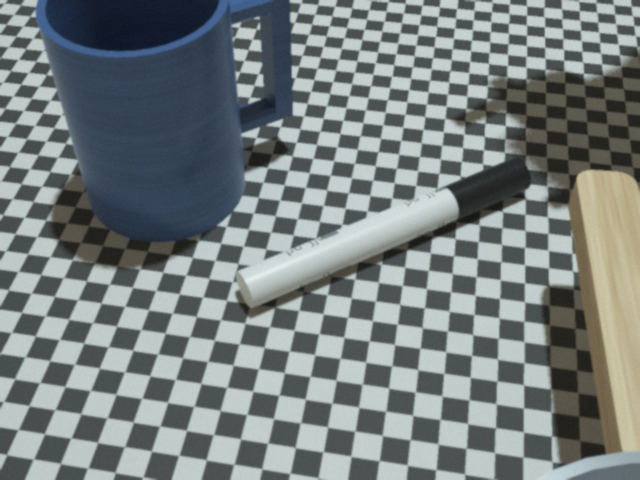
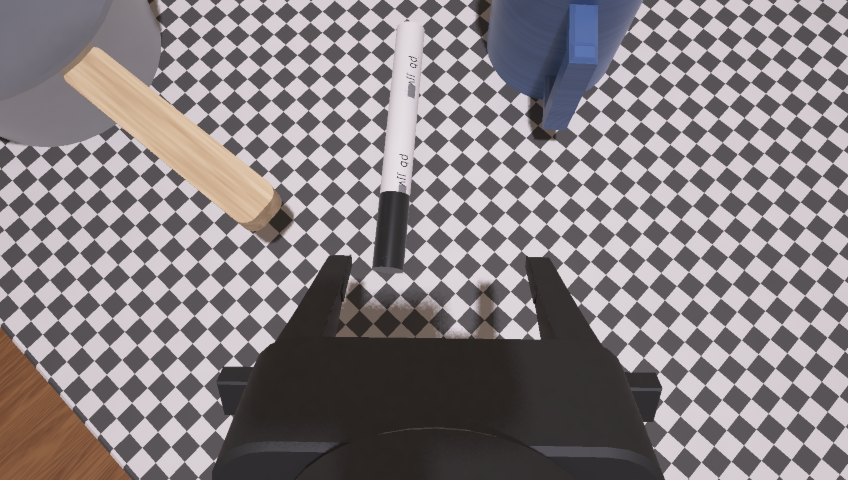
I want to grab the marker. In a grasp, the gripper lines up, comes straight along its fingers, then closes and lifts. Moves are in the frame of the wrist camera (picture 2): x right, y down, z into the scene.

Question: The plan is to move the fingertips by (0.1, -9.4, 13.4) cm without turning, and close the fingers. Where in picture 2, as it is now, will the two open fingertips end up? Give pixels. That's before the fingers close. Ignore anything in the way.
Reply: (383, 80) and (485, 80)

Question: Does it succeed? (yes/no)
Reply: yes

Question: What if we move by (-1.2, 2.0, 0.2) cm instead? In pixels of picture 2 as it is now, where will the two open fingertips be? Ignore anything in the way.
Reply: (314, 320) and (485, 322)

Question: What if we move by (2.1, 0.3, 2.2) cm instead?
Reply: (417, 264) and (573, 266)

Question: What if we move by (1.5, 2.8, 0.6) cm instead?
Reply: (400, 342) and (568, 344)

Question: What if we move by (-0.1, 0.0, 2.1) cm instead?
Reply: (357, 257) and (513, 259)
